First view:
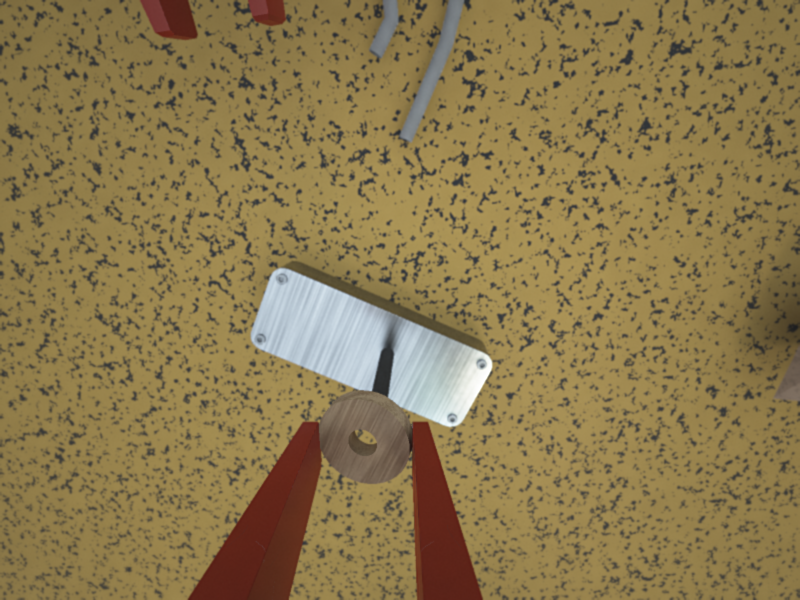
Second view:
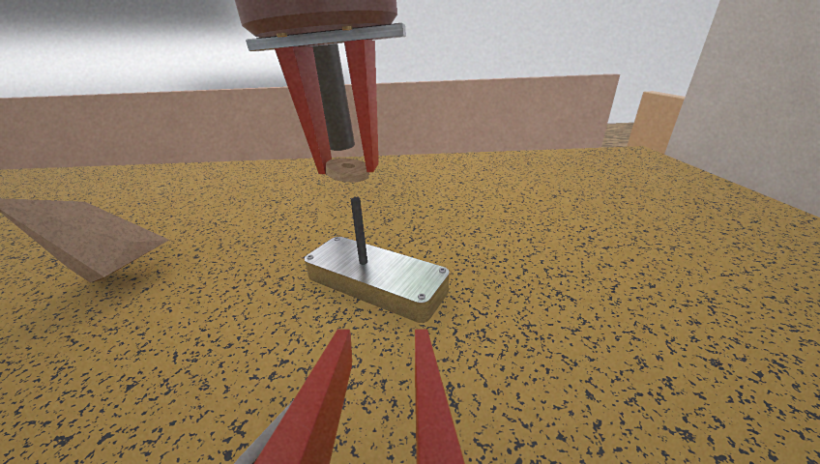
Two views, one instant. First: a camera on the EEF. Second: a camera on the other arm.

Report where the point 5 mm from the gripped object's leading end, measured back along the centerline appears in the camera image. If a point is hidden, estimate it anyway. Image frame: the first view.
(363, 441)
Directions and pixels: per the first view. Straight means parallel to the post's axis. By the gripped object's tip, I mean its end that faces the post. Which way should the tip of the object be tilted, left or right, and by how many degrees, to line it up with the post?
Left, 10 degrees
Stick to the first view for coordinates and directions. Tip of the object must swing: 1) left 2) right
1
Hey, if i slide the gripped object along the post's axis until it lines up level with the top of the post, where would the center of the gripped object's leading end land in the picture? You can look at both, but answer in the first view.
(375, 396)
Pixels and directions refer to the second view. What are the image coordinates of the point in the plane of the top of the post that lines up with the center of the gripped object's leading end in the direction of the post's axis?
(351, 203)
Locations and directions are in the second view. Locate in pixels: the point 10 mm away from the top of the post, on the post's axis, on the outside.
(353, 184)
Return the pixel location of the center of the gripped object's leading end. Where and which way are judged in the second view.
(347, 174)
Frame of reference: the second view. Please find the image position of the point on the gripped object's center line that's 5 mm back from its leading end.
(348, 166)
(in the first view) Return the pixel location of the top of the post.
(375, 417)
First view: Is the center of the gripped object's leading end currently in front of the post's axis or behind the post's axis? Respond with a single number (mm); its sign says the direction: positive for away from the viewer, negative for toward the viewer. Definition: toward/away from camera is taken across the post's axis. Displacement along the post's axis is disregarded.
-8
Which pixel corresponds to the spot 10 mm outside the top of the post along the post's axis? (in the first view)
(372, 433)
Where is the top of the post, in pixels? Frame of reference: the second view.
(355, 198)
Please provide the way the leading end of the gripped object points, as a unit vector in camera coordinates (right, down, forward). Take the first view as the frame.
[0.23, -0.27, 0.94]
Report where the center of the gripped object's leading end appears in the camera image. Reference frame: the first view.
(368, 431)
